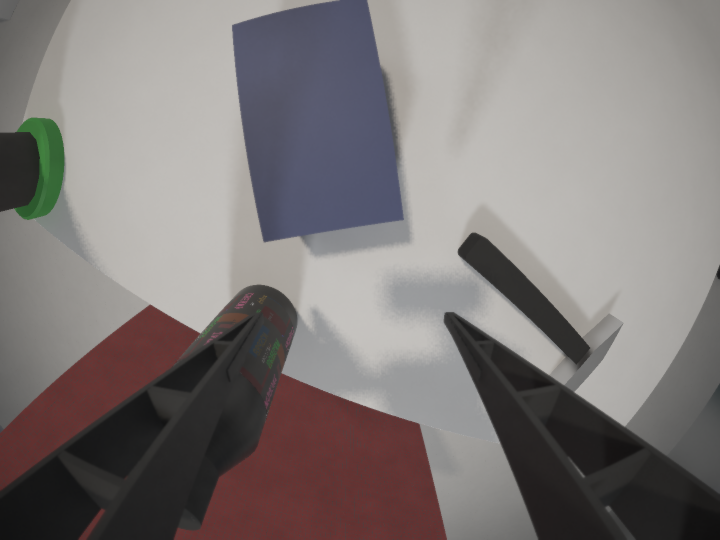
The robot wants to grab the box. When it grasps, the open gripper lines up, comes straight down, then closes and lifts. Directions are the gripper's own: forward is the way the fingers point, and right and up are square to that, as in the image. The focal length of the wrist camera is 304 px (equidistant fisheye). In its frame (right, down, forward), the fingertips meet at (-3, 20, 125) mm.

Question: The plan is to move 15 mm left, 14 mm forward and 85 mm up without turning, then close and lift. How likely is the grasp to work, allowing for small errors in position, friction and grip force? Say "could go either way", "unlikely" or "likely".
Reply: likely

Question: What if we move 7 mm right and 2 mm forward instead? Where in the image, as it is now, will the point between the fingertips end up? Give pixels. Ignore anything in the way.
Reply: (371, 316)

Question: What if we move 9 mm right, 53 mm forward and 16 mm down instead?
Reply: (368, 303)
